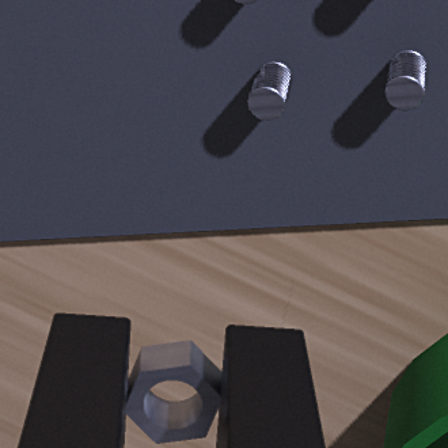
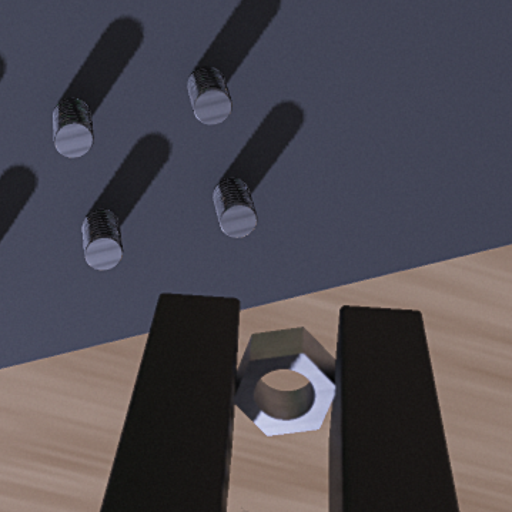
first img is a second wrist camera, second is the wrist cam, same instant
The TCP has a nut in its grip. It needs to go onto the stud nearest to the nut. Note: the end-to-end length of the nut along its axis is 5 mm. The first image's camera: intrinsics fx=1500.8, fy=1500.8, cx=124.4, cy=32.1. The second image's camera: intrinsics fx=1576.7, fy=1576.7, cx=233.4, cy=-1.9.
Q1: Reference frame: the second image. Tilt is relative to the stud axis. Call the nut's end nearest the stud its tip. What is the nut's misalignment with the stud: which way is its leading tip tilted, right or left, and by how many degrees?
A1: Right, 11 degrees
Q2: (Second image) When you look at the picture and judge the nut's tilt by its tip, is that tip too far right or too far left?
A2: The tip is too far right.
